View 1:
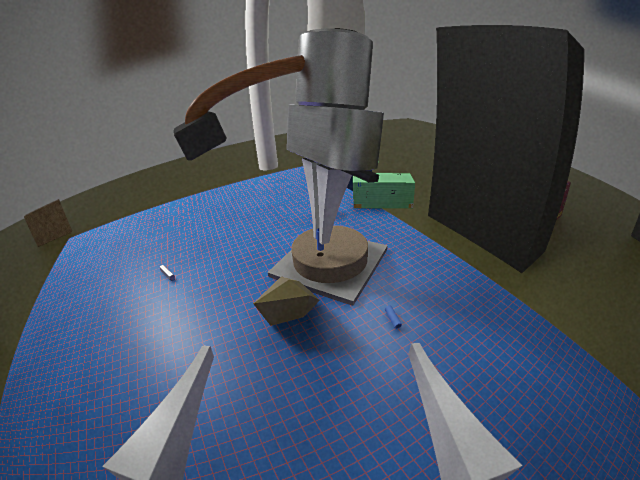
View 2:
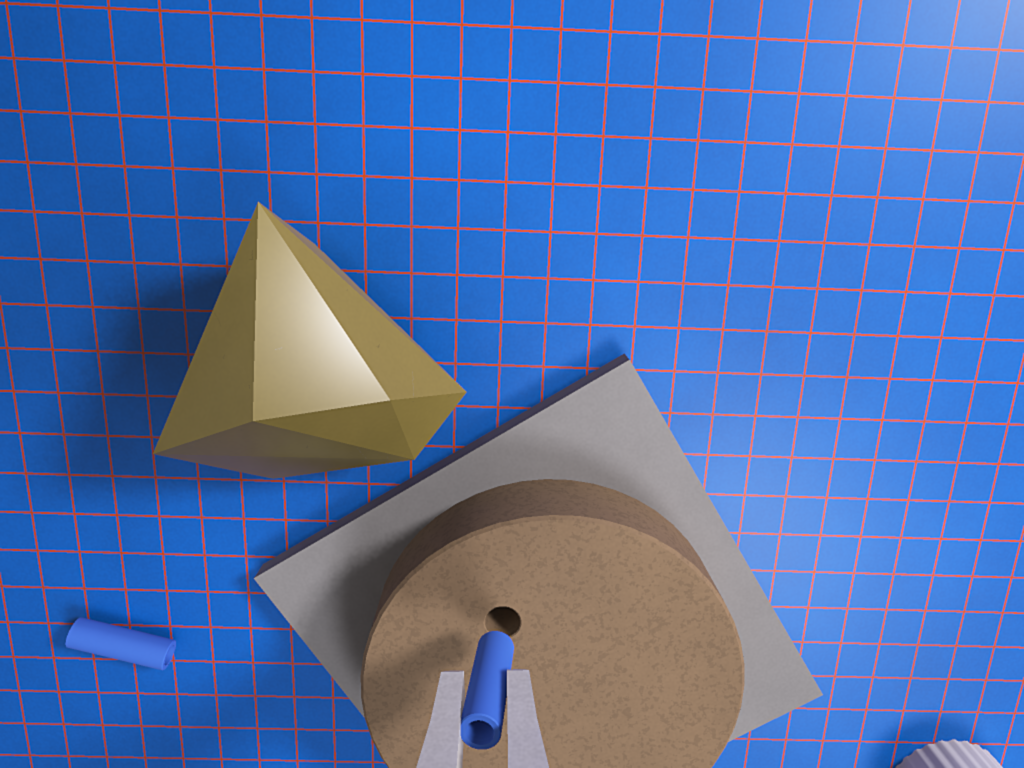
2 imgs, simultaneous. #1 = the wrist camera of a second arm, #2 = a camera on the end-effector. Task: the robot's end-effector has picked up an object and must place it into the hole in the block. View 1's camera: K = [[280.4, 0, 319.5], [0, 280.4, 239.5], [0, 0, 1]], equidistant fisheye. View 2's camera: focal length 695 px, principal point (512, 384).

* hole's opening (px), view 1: (320, 254)
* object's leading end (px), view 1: (320, 248)
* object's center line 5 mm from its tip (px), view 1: (320, 244)
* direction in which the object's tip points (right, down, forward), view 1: [0.02, 0.79, 0.62]
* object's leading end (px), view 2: (495, 646)
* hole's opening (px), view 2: (502, 622)
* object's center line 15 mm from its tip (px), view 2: (486, 696)
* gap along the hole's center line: 8 mm
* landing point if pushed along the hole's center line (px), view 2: (496, 623)
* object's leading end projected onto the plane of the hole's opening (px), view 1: (321, 254)

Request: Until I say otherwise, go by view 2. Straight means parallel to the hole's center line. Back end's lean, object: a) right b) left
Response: b

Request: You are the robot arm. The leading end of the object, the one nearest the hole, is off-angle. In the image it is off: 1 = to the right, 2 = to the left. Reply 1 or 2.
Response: 1
